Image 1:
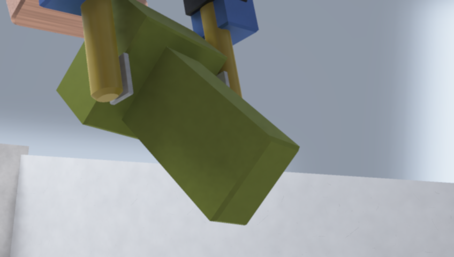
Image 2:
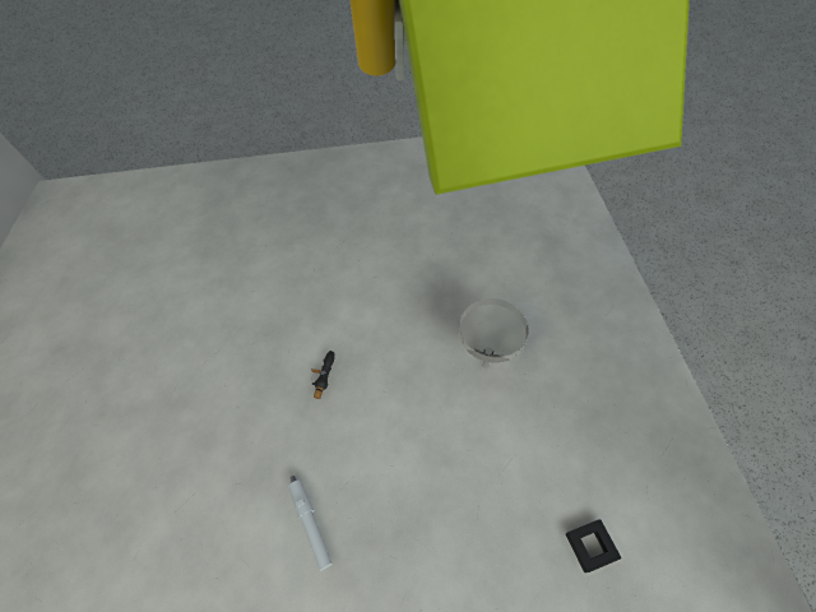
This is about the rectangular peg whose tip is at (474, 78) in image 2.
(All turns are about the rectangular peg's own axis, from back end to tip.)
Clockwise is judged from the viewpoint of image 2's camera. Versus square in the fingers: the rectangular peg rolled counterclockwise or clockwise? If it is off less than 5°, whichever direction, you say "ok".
Counterclockwise
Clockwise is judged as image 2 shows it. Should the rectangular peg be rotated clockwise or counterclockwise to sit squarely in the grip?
Clockwise
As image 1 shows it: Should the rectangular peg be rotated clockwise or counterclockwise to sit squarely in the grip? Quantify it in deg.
11° counterclockwise
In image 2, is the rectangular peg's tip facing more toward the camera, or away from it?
Away
